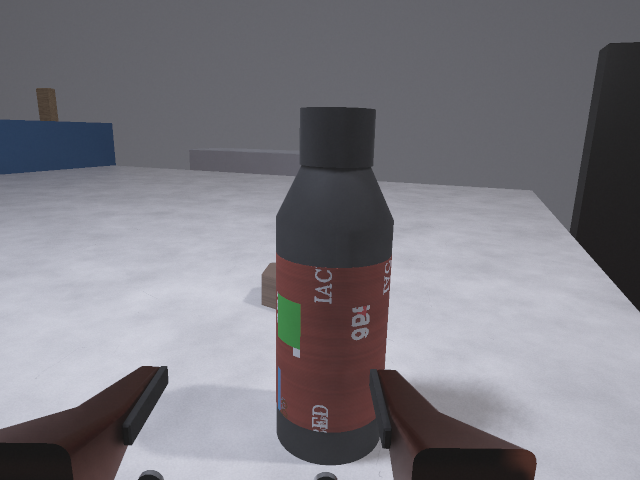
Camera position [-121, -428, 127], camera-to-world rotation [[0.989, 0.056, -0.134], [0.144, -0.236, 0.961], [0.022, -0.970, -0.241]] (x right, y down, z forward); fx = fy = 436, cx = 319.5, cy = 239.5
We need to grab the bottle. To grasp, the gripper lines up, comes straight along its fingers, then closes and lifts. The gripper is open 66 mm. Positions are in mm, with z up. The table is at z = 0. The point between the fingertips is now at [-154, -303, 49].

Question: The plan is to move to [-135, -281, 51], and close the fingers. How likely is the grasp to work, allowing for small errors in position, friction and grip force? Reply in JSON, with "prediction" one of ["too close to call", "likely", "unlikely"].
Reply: {"prediction": "unlikely"}

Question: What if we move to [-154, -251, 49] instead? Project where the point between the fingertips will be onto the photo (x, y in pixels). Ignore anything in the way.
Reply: [299, 312]

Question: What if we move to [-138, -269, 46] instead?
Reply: [328, 340]

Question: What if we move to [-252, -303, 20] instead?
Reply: [16, 418]

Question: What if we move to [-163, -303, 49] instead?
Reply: [243, 372]
